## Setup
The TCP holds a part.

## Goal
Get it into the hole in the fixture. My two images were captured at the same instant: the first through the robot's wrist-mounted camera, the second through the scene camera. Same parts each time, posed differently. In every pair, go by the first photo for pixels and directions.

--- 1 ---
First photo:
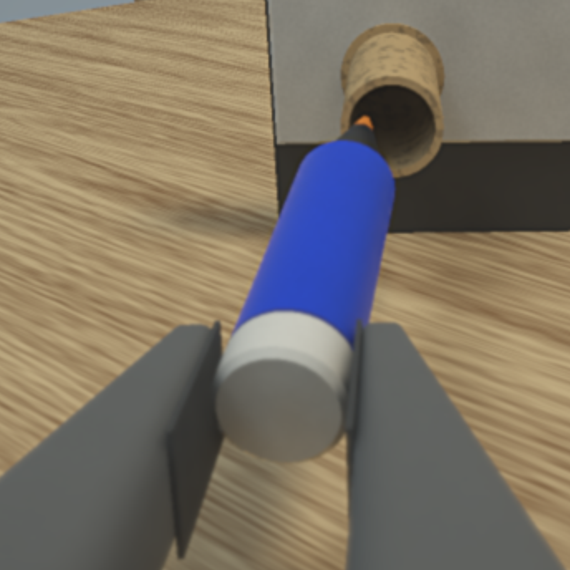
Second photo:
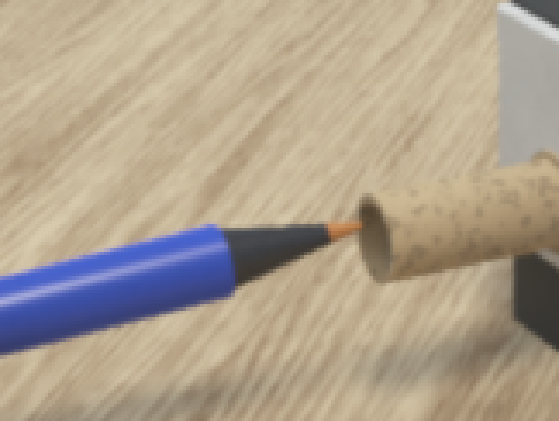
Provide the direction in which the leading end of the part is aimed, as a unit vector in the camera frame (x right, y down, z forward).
[0.06, -0.50, 0.87]

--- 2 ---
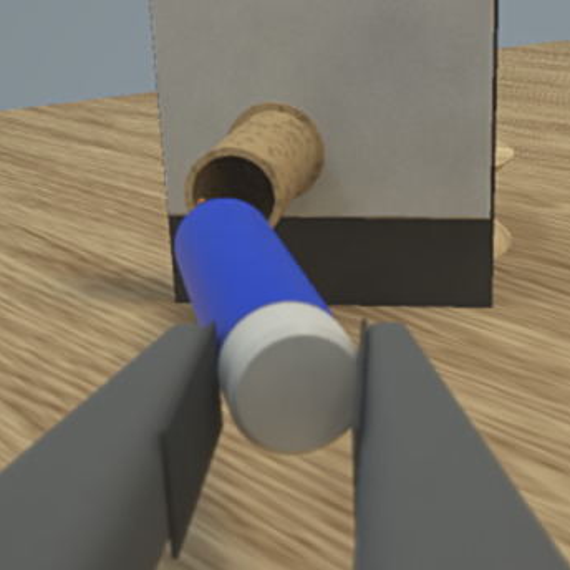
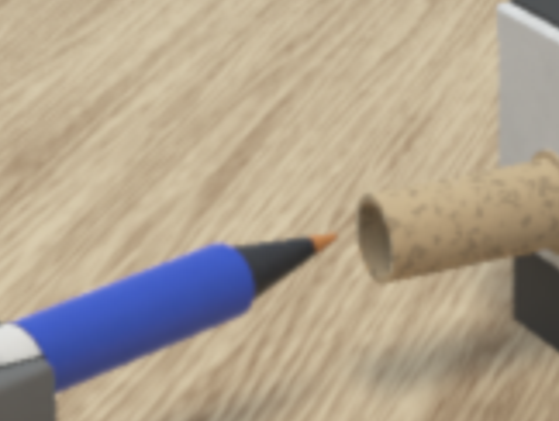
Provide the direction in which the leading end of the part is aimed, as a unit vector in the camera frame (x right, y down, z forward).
[-0.30, -0.32, 0.90]

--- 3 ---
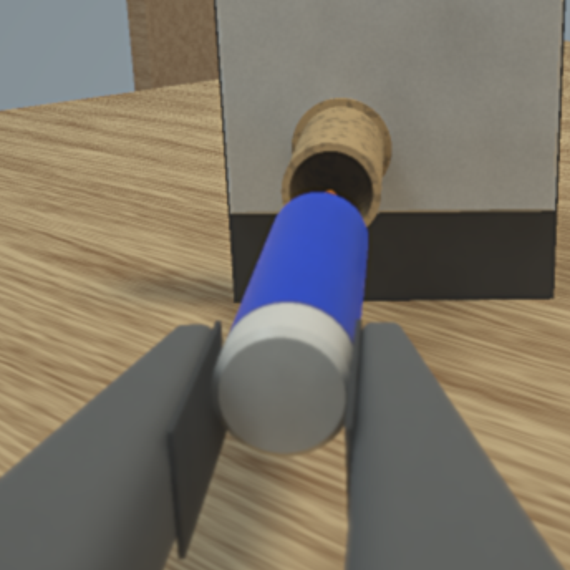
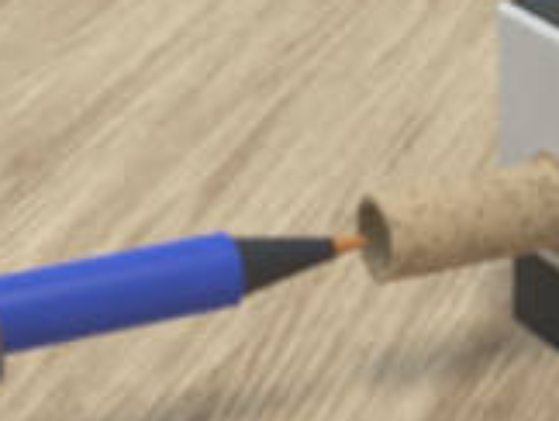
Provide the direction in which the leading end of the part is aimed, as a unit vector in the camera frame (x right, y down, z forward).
[-0.02, -0.34, 0.94]
